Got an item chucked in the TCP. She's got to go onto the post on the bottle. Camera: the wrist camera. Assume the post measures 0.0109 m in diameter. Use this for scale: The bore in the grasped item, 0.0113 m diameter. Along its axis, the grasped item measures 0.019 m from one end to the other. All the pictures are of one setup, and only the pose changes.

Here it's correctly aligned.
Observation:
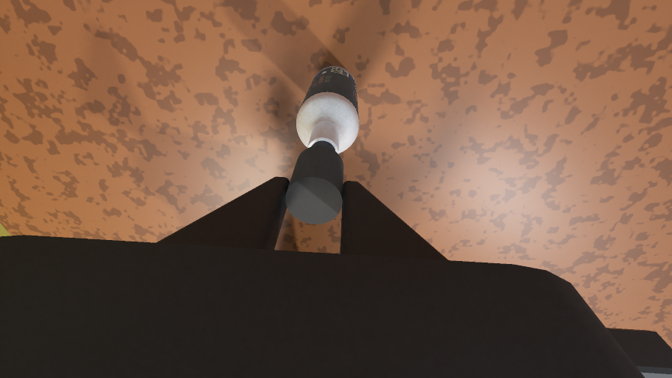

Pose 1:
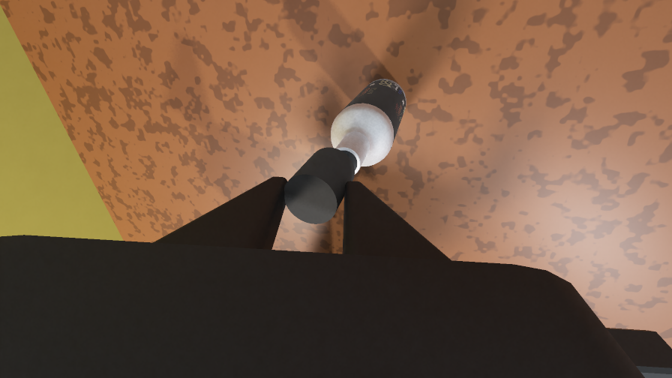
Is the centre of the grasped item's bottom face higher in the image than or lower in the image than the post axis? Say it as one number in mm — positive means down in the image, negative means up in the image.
-1.6
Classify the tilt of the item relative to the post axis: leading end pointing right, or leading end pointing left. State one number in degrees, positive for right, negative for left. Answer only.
0
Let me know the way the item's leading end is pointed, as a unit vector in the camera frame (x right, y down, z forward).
[0.29, -0.47, 0.84]

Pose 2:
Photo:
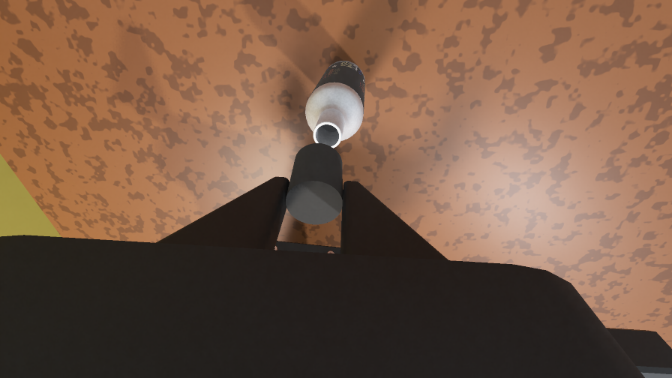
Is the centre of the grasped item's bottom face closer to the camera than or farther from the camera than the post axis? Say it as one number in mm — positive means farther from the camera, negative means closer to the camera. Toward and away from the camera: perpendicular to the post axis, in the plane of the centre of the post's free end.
-0.1
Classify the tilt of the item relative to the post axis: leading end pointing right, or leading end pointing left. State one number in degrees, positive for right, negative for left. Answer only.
-6
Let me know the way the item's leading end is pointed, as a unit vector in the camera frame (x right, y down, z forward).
[0.01, -0.61, 0.79]

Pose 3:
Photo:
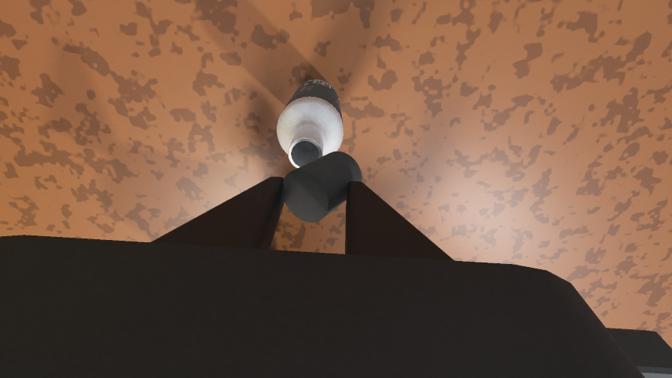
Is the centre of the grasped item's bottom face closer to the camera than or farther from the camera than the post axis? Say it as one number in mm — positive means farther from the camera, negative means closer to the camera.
4.2
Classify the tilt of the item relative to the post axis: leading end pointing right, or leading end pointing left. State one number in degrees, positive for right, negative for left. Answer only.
31
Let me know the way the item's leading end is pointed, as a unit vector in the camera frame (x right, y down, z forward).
[0.50, -0.34, 0.79]

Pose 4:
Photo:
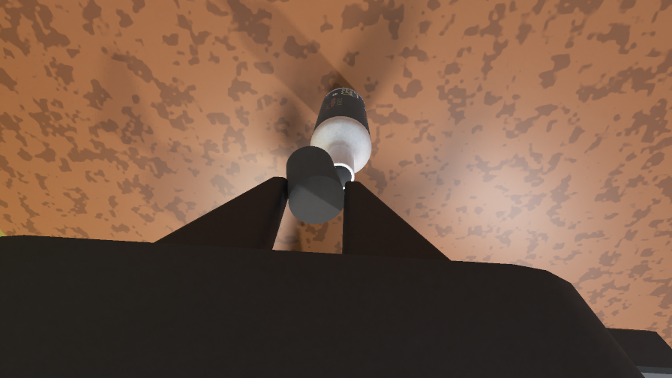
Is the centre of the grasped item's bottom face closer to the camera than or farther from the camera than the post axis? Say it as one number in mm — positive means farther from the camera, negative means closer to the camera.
-6.4
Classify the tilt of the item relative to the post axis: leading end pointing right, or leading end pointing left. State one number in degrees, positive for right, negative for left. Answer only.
-12
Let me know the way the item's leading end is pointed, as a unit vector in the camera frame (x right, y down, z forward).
[-0.18, -0.51, 0.84]

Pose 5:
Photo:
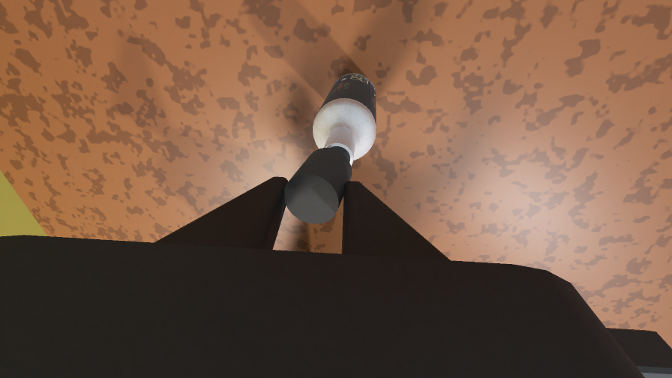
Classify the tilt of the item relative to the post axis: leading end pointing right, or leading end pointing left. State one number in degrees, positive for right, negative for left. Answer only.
7
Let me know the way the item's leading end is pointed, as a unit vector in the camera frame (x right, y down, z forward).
[0.22, -0.46, 0.86]

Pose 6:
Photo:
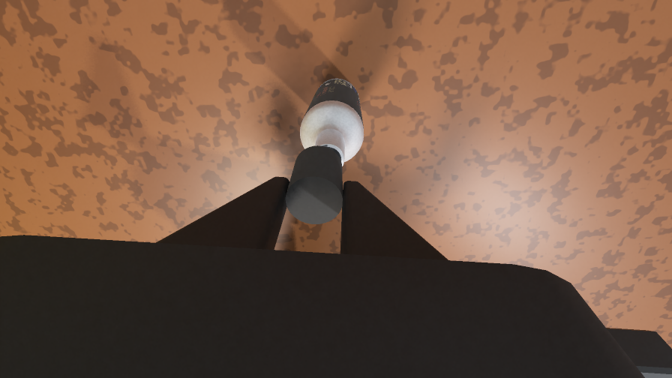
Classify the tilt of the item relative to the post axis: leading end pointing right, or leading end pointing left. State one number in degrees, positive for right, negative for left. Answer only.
-2
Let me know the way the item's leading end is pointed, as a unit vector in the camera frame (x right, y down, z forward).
[0.01, -0.52, 0.85]

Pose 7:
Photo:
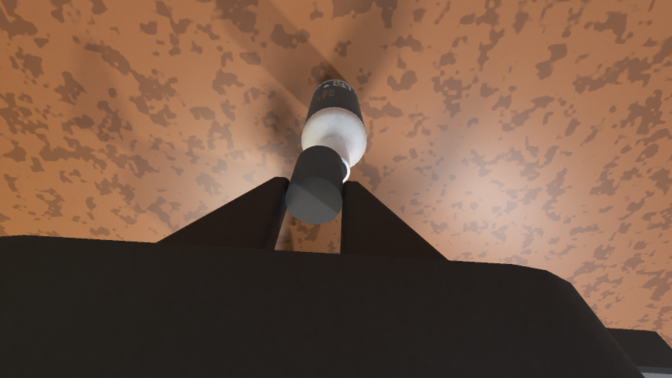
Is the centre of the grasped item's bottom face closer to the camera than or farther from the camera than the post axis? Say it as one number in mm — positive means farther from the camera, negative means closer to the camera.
-2.5
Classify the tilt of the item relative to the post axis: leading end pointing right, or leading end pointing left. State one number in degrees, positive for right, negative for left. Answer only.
2
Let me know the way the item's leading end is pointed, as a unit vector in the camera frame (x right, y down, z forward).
[0.04, -0.53, 0.85]
